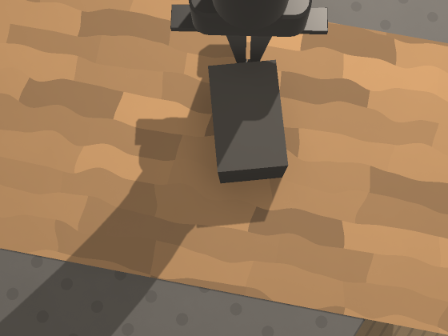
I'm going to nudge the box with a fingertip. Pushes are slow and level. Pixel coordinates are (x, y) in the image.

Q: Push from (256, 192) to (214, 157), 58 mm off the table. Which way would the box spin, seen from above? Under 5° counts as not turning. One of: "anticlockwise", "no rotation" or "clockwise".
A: clockwise
